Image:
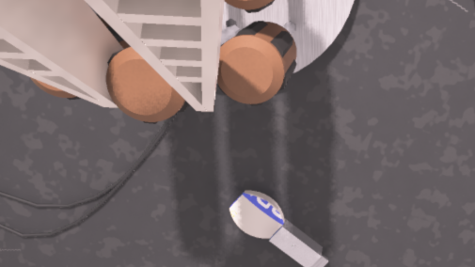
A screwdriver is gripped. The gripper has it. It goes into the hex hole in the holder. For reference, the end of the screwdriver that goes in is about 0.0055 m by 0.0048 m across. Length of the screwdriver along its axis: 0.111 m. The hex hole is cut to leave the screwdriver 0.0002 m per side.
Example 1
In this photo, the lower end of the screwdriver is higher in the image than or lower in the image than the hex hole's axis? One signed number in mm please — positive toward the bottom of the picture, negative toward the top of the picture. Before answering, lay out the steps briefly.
Tip at [234, 30], hex hole at [231, 24]
Gap along the axis ≈ 11.9 mm
Pushed straight in, it lands at [239, 27]
Its miss has a component of 2.5 px toward the bottom of the picture
Scale that way ≈ 2.09 px/mm
Offset = 2.5 / 2.09 = 1.2 mm
Answer: 1.2
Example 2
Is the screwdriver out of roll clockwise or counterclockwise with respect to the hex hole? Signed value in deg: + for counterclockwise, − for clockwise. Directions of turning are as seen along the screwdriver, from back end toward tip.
-12
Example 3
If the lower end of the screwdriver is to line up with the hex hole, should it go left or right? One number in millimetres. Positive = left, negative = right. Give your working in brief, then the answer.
Tip at [234, 30], hex hole at [231, 24]
Gap along the axis ≈ 11.9 mm
Pushed straight in, it lands at [239, 27]
Its miss has a component of 8.1 px right
Scale that way ≈ 2.07 px/mm
Offset = 8.1 / 2.07 = 3.9 mm
Answer: 3.9
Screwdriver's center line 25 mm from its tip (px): [220, 38]
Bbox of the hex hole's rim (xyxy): [225, 18, 236, 30]
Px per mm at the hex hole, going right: 2.1
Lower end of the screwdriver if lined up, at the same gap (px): [225, 27]
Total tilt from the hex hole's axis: 0°
